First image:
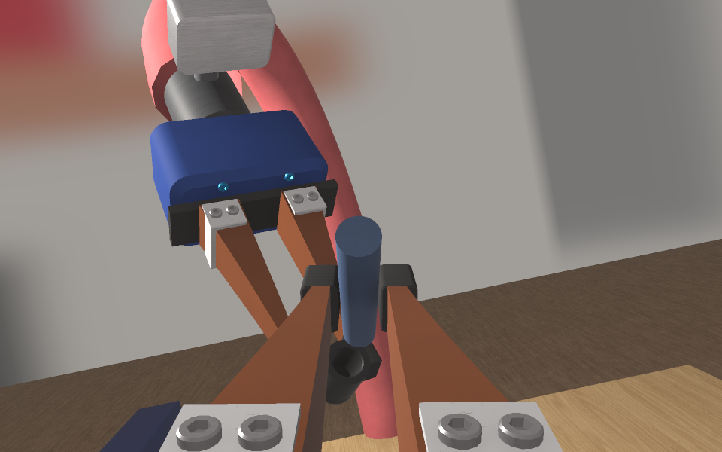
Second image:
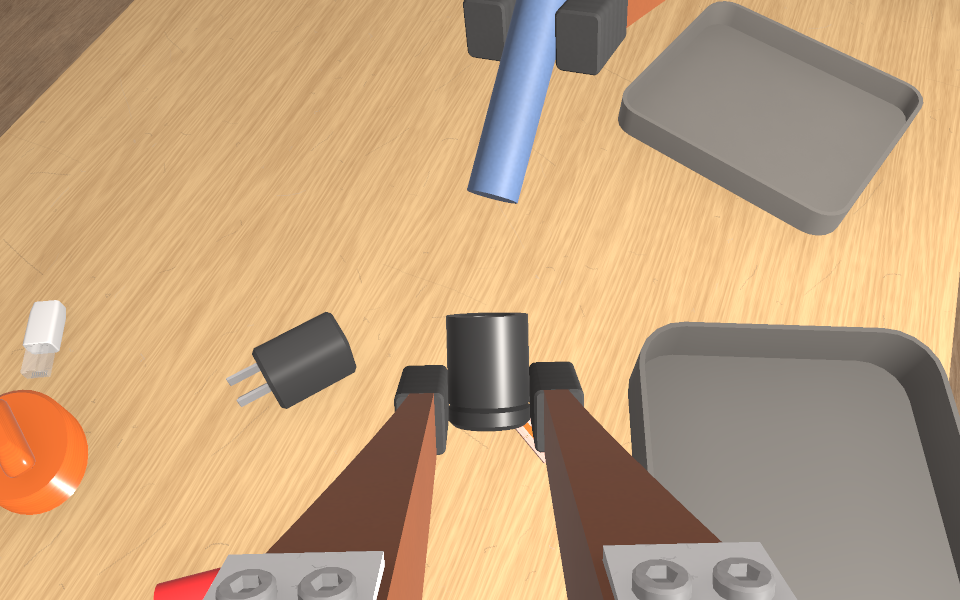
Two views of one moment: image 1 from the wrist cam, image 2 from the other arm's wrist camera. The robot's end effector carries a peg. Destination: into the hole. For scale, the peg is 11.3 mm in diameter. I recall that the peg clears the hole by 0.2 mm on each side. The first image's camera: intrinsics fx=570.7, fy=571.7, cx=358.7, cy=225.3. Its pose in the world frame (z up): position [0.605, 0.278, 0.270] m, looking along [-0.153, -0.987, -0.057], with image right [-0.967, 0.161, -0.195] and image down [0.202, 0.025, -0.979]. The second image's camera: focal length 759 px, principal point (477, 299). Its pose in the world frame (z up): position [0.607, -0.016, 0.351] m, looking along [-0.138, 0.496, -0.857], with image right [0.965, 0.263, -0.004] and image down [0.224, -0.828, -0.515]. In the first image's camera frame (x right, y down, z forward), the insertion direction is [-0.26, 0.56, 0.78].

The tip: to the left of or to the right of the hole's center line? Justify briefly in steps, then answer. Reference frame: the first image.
Tip at (359, 331), hole at (347, 361)
Gap along the axis ≈ 25.5 mm
Pushed straight in, it lands at (342, 359)
Its miss has a component of 5.4 px left
Scale that way ≈ 2.57 px/mm
Offset = 5.4 / 2.57 = 2.1 mm
Answer: left
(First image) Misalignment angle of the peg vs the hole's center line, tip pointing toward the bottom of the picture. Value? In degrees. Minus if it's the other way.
-6
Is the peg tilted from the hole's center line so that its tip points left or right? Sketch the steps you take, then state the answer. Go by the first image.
Tip at (359, 331)
50 mm back along its center line: (358, 268)
If it were straight, that would be at (405, 255)
The difference has a component of 45.5 px left
At about 3.54 px/mm, that's 45.5 / 3.54 = 12.9 mm
Its back end leans asin(12.9 / 50) = 15° that way, so its tip points right
Answer: right
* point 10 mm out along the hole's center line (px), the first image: (354, 351)
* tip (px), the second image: (492, 196)
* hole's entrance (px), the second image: (486, 314)
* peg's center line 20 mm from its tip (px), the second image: (515, 105)
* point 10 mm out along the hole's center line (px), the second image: (485, 269)
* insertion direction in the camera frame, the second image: [0.02, 1.00, 0.04]
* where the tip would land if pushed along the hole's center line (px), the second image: (494, 314)
